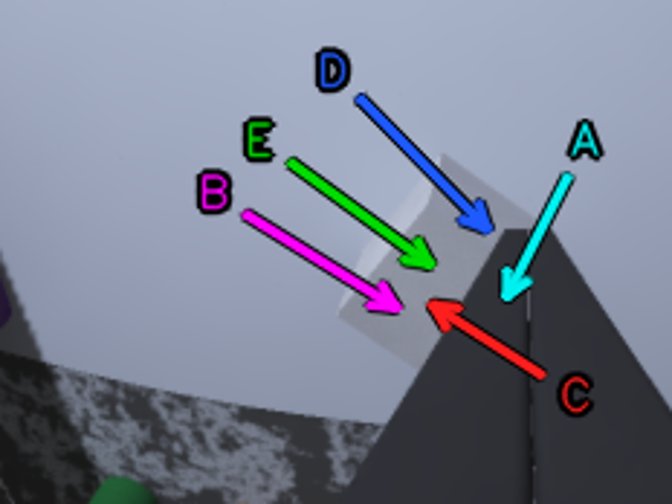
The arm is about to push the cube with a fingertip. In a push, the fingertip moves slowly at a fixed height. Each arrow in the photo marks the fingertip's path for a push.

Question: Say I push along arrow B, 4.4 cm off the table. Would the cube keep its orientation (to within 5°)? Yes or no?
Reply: No
